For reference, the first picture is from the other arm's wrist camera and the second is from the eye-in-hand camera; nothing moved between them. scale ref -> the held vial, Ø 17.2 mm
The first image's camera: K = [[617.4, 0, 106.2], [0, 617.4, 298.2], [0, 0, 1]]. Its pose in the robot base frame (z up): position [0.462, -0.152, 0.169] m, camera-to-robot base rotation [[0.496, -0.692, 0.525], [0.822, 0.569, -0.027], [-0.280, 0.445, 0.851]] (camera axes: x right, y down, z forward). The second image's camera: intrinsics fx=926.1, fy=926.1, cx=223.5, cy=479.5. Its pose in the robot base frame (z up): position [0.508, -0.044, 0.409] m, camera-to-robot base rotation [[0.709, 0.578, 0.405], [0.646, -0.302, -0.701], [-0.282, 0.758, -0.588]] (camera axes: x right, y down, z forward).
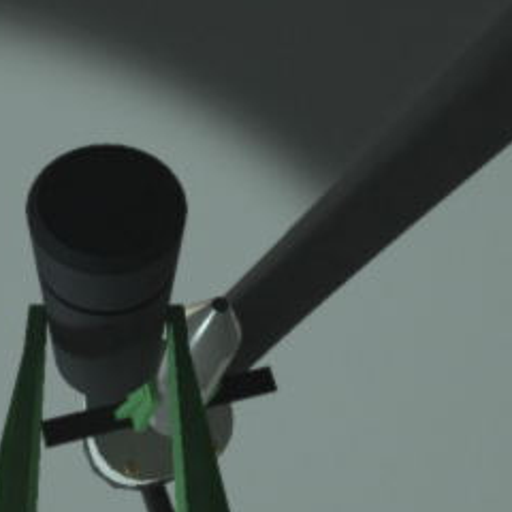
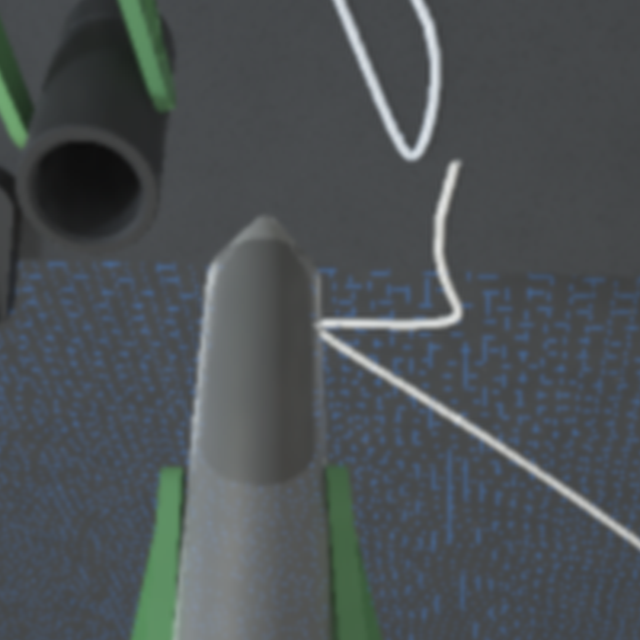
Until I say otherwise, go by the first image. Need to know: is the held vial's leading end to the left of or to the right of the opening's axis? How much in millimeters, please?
right, 23 mm
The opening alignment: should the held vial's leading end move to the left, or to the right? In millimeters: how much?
left, 23 mm
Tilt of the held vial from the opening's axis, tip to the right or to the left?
right
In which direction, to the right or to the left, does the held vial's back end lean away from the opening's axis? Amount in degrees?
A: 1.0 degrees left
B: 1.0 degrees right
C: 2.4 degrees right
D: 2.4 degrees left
D
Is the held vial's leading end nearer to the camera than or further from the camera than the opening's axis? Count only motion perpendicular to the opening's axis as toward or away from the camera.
further
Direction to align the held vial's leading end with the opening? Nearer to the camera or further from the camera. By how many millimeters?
nearer, 18 mm
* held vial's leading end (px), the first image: (220, 304)
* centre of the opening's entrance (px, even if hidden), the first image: (106, 349)
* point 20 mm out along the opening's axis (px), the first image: (106, 380)
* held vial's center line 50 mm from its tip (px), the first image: (187, 376)
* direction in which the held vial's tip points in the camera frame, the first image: [0.04, -0.45, -0.89]
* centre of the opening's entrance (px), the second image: (87, 194)
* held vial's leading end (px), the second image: (265, 227)
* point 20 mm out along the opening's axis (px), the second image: (72, 265)
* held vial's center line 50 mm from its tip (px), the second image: (258, 450)
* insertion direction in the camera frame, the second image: [0.01, -0.74, 0.67]
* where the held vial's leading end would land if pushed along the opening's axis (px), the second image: (265, 219)
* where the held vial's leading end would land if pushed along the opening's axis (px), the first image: (221, 300)
